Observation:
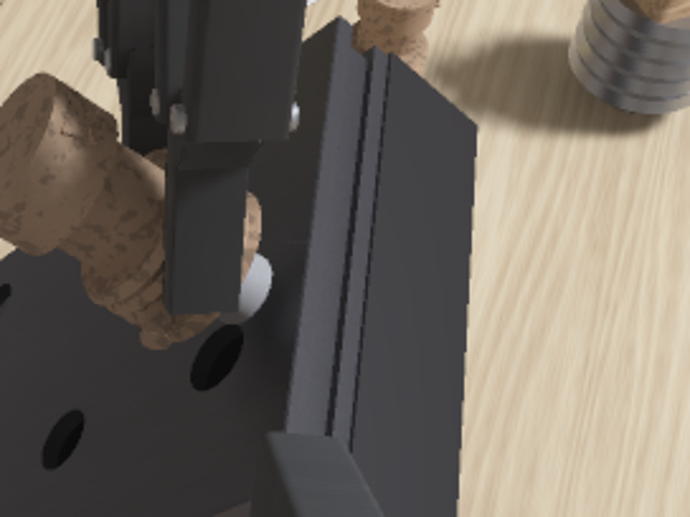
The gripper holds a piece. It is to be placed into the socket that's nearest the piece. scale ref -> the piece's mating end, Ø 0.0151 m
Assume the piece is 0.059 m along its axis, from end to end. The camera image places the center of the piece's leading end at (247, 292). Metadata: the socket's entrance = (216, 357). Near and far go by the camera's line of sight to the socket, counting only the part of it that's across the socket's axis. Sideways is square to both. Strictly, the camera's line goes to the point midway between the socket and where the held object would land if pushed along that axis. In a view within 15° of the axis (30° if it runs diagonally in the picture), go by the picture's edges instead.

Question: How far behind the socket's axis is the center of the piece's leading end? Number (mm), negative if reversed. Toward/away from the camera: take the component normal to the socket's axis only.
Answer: -1.3
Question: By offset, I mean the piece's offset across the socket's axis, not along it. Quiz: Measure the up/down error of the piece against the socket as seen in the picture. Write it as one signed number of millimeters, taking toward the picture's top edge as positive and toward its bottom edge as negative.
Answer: +14.1 mm
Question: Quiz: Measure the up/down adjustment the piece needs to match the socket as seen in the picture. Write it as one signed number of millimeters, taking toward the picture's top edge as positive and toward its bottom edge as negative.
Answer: -14.1 mm
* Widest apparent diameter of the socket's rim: 78 px
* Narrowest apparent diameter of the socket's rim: 38 px
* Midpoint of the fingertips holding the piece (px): (176, 276)
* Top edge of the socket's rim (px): (238, 325)
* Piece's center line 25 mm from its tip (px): (150, 233)
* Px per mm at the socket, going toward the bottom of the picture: 5.0
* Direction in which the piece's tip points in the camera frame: [0.78, 0.39, 0.49]
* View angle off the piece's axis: 59 degrees
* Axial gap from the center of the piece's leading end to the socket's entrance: 3.3 mm
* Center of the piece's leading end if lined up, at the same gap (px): (204, 349)
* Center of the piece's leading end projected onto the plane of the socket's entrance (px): (258, 300)
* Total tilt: 3 degrees
